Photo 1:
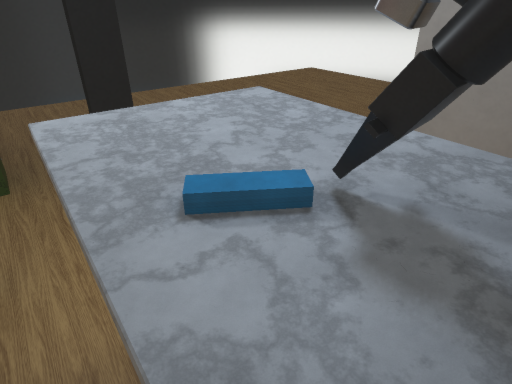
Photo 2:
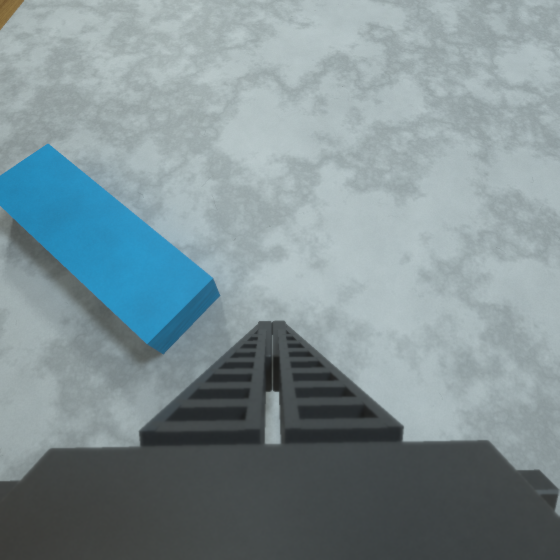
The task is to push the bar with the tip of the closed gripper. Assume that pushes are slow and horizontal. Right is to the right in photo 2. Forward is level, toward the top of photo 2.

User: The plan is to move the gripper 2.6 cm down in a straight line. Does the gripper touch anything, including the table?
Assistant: Yes
